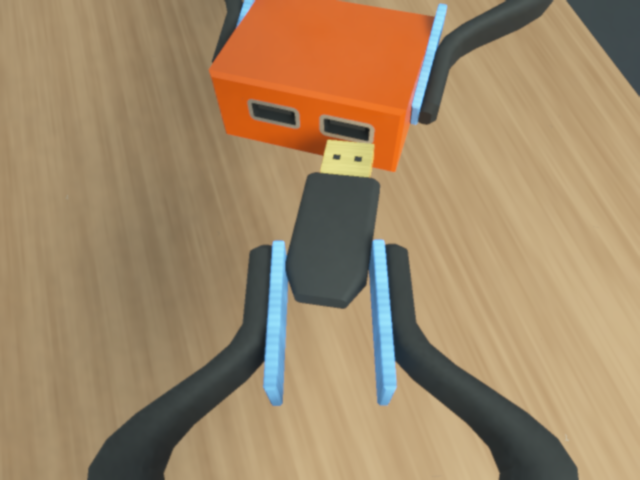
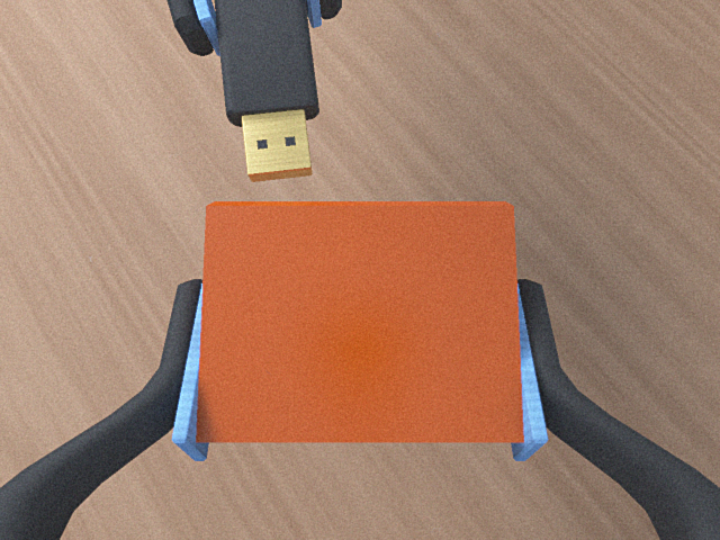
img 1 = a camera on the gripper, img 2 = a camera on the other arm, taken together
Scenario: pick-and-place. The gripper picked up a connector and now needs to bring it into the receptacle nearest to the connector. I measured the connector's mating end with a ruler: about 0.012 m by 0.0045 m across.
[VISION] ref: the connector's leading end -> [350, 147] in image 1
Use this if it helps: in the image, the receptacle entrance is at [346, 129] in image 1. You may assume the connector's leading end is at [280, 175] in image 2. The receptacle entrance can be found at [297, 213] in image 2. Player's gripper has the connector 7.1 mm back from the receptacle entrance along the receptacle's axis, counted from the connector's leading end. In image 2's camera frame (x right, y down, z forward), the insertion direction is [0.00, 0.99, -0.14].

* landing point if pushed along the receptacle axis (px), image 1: [358, 128]
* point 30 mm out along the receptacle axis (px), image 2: [300, 67]
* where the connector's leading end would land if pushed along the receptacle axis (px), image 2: [280, 211]
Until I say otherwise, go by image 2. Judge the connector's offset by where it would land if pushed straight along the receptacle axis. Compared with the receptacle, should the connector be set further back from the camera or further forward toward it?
Further back
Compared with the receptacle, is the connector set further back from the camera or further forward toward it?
Further forward
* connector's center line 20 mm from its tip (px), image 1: [338, 210]
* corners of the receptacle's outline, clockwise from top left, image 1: [323, 117], [370, 127], [368, 141], [323, 131]
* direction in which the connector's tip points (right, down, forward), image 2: [0.13, 0.98, -0.13]
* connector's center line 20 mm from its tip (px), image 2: [269, 77]
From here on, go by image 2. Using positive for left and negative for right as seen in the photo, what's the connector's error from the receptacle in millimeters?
+3 mm
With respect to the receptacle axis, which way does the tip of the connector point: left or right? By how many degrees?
8° right
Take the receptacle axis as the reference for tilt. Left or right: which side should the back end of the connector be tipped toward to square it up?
Right
